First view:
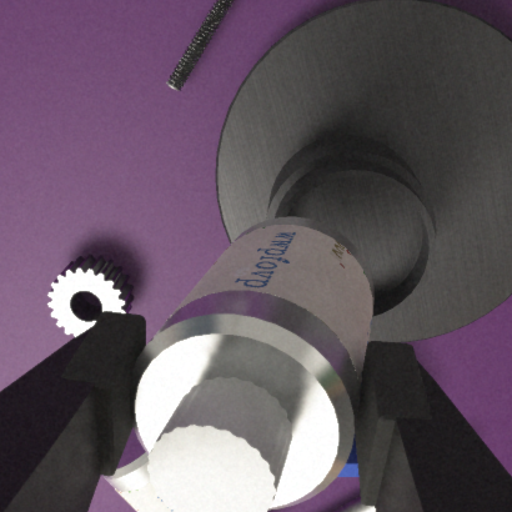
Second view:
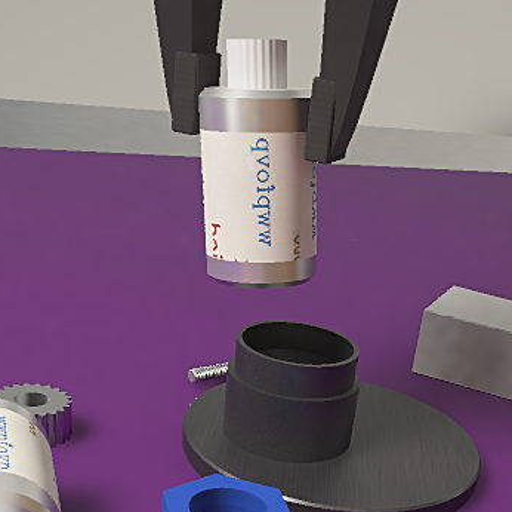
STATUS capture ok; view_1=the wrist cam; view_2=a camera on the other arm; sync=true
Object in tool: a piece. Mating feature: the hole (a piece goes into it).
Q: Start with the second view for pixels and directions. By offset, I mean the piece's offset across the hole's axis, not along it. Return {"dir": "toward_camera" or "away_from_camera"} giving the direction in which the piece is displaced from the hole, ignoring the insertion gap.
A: {"dir": "away_from_camera"}

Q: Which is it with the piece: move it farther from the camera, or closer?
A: Move it closer to the camera, 2 mm.

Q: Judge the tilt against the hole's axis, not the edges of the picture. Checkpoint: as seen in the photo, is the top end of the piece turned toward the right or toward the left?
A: left

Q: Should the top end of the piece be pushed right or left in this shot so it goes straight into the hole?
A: Right.

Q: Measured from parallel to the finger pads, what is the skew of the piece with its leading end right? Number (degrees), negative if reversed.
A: 8

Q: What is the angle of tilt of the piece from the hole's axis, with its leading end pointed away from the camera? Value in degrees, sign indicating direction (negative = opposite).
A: -5

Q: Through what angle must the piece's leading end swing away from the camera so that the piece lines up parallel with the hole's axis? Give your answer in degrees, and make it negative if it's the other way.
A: 5
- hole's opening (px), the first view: (353, 251)
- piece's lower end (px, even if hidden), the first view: (295, 290)
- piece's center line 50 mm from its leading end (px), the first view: (237, 419)
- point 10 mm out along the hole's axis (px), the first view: (356, 267)
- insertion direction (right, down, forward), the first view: [0.02, -0.36, 0.93]
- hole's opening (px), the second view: (298, 342)
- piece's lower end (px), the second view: (262, 278)
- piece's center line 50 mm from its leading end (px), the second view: (258, 97)
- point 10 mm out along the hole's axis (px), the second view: (302, 311)
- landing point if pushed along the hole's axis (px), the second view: (256, 335)
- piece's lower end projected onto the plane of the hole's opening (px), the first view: (296, 258)
